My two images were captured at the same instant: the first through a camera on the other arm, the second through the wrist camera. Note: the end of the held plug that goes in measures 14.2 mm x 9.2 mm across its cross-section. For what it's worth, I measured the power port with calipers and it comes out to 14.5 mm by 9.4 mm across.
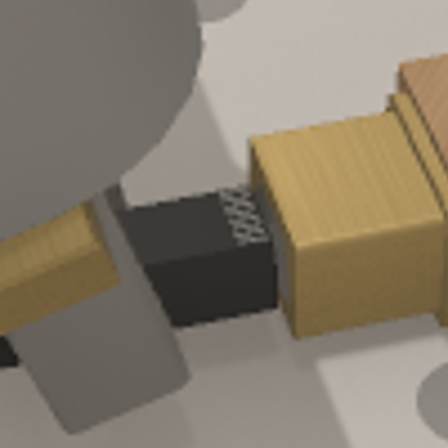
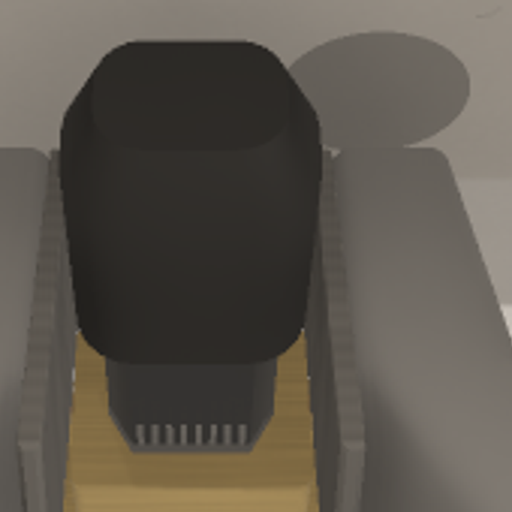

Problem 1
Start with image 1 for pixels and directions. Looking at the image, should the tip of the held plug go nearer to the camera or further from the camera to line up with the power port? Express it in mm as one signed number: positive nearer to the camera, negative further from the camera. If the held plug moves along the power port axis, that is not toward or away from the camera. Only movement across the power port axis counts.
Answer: 0.0
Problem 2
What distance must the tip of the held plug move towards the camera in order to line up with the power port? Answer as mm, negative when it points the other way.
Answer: 0.0
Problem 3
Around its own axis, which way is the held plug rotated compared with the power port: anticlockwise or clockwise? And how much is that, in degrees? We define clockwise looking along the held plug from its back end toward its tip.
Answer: 0 degrees
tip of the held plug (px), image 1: (261, 240)
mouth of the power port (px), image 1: (271, 238)
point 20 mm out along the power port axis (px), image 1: (107, 270)
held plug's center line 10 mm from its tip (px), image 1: (180, 256)
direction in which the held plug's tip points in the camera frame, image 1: [0.96, -0.20, 0.21]
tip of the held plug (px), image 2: (191, 397)
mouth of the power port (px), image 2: (191, 404)
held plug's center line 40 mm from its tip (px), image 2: (190, 116)
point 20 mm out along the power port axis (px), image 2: (191, 284)
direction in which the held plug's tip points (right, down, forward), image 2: [0.00, 0.56, 0.83]
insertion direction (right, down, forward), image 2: [-0.01, 0.56, 0.83]
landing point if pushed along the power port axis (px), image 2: (191, 403)
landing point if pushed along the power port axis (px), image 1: (271, 238)
